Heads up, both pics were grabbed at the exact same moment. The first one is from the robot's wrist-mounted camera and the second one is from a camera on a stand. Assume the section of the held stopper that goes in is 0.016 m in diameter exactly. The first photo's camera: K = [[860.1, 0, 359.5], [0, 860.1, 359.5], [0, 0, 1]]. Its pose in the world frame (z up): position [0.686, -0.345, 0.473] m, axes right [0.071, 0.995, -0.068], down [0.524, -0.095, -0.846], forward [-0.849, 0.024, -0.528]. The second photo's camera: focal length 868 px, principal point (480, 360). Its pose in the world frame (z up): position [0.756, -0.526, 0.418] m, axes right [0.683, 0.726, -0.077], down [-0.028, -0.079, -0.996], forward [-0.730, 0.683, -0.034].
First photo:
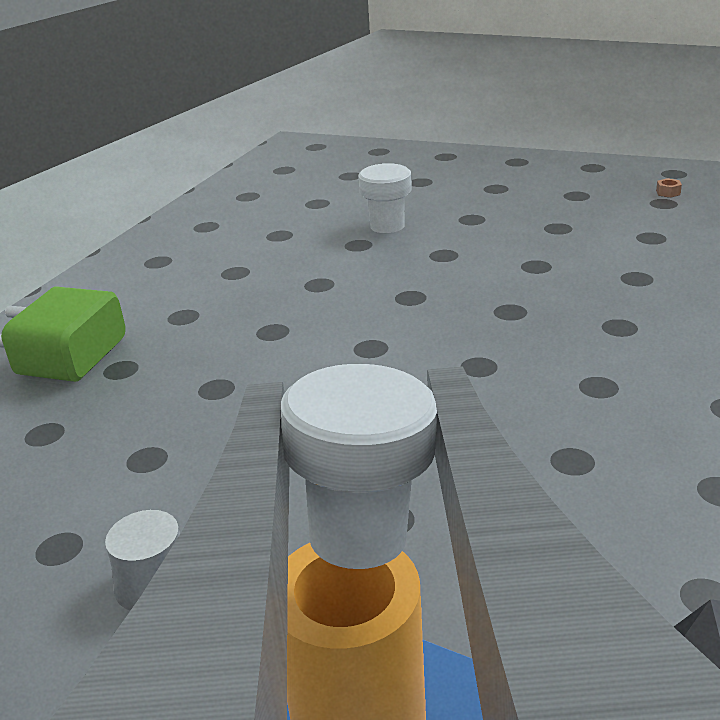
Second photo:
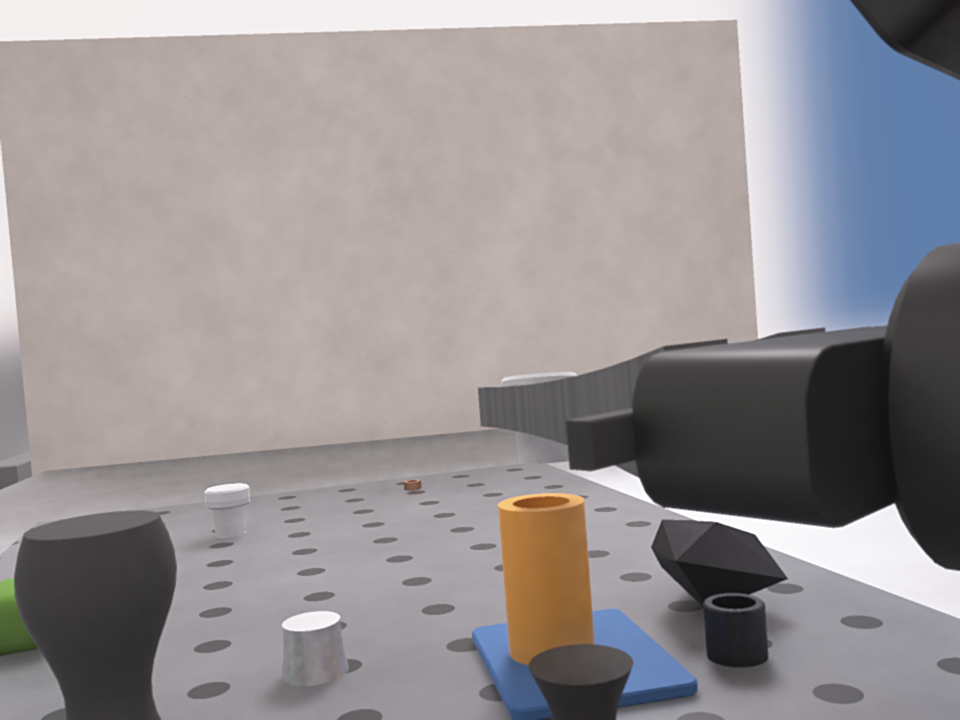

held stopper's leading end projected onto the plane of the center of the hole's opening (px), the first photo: (362, 586)
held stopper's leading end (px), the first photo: (357, 536)

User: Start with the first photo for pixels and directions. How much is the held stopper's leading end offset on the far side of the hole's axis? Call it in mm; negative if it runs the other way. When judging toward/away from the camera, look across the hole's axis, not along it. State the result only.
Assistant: -0.3
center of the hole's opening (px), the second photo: (541, 502)
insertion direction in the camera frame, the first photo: [0.07, 0.85, 0.53]
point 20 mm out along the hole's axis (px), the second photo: (535, 432)
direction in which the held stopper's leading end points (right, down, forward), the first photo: [-0.01, 0.89, 0.45]
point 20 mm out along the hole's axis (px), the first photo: (334, 492)
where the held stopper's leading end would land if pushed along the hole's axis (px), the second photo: (548, 500)

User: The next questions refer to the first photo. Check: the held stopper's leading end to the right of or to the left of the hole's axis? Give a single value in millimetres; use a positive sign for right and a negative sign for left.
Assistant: 2.9

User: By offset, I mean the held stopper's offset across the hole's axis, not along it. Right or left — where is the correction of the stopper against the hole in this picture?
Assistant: Left
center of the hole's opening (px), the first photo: (344, 586)
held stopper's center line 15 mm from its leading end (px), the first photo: (358, 455)
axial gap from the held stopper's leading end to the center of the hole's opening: 11.0 mm
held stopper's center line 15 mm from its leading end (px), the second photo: (541, 410)
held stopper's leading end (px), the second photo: (545, 462)

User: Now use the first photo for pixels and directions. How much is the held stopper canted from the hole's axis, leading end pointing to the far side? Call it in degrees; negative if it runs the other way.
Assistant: -5
